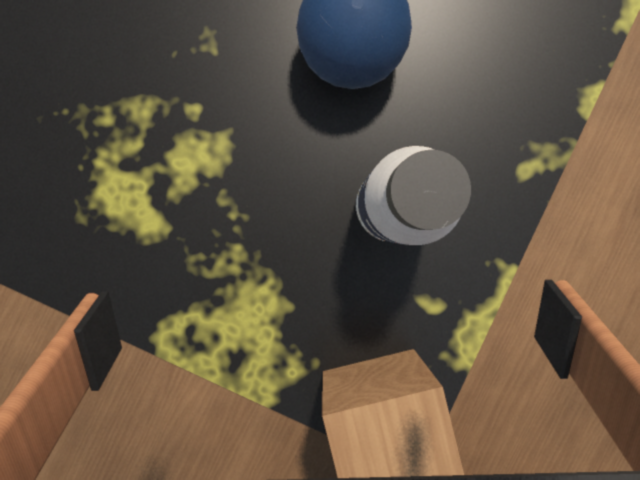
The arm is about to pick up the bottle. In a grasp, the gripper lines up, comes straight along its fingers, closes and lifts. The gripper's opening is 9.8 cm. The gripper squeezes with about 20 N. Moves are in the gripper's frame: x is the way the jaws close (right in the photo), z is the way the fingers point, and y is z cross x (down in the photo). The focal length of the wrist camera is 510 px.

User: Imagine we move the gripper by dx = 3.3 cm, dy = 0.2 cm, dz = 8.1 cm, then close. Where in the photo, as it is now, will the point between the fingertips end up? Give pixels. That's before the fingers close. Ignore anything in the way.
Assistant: (409, 193)

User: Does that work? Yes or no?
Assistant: Yes

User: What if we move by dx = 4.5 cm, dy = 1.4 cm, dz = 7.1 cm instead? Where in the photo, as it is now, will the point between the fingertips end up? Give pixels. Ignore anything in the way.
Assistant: (446, 234)

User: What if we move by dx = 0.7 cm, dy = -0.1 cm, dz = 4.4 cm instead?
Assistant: (347, 231)

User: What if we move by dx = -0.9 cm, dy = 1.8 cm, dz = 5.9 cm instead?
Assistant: (299, 261)

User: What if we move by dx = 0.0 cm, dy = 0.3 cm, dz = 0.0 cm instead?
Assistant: (326, 325)
